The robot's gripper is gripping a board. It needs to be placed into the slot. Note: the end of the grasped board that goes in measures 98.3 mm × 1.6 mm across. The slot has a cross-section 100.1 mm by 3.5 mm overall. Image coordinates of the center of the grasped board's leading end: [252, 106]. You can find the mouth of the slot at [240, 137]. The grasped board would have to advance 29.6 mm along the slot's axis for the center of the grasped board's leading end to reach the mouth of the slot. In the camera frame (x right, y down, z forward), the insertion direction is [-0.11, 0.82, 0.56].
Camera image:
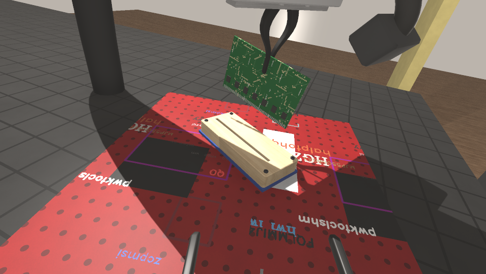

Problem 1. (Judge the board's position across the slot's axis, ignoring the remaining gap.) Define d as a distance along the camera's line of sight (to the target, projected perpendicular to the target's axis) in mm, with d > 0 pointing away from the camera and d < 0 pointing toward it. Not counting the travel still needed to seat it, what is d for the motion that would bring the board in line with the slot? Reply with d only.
-26

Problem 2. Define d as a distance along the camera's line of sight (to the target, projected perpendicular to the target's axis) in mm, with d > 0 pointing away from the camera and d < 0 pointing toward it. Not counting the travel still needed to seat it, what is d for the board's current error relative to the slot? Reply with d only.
26

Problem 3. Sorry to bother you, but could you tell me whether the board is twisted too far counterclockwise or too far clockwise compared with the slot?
Counterclockwise

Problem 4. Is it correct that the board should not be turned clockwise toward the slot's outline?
No

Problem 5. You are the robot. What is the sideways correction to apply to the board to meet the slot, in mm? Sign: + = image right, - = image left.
-9 mm

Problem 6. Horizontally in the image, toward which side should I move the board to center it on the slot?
The left.

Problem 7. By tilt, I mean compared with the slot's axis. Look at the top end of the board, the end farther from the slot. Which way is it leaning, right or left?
Right

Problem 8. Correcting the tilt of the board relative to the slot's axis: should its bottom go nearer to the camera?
yes

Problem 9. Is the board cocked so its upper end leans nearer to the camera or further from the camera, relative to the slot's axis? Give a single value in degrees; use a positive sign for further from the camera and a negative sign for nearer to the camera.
-7

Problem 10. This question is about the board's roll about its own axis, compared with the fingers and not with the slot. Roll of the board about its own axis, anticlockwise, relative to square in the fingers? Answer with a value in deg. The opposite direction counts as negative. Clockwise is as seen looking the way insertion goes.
13

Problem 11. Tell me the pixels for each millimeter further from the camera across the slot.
0.5

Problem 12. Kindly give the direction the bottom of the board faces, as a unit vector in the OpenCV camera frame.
[-0.25, 0.71, 0.65]

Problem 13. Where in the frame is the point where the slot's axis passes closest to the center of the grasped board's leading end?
[242, 115]

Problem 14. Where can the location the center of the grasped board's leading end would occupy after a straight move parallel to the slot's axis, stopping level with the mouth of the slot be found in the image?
[249, 127]
